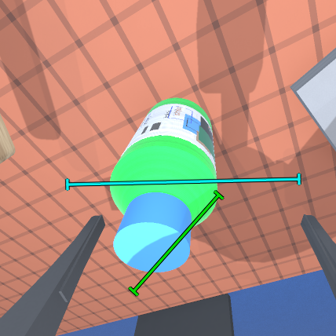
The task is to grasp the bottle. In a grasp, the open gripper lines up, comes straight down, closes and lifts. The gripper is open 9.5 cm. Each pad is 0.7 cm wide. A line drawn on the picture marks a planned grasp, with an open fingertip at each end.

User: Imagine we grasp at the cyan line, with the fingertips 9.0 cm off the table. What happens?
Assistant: It slips out of the fingers as they lift.
